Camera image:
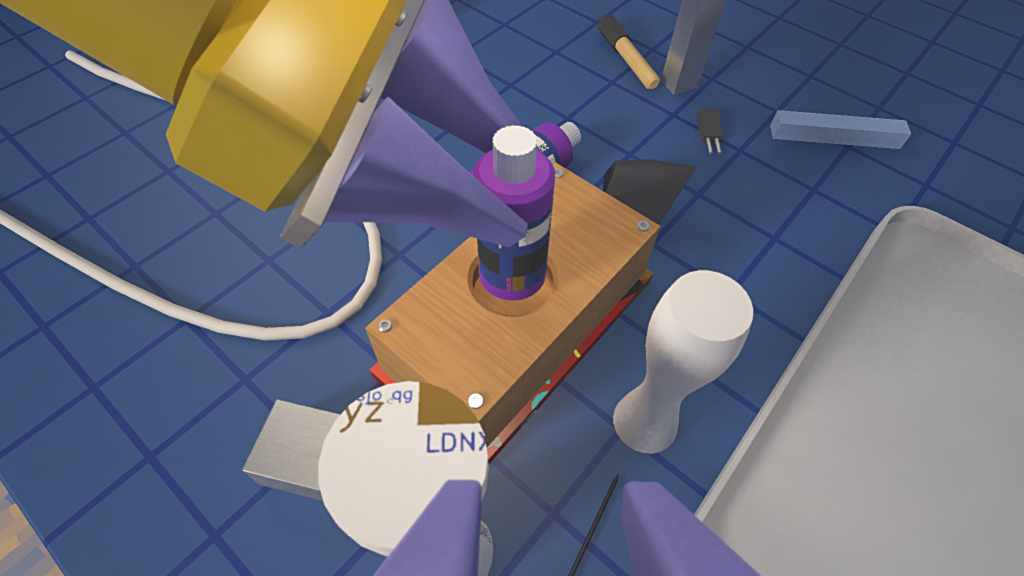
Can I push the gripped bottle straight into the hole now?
Yes. It's lined up and straight, so guide it straight in.

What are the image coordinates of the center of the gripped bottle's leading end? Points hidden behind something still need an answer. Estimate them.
(512, 275)

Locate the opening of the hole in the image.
(513, 277)

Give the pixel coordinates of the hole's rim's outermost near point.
(512, 312)

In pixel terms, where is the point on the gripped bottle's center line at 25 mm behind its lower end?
(513, 235)

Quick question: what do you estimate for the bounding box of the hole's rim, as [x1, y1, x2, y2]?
[472, 245, 553, 312]

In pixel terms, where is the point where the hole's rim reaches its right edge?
(553, 278)

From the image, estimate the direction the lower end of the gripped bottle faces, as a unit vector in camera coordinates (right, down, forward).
[-0.01, 0.57, 0.82]

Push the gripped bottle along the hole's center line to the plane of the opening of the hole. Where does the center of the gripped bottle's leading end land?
(512, 281)

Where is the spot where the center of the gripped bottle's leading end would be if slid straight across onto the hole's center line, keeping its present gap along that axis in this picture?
(513, 272)

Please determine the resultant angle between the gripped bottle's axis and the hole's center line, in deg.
1

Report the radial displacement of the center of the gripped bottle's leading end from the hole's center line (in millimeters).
2
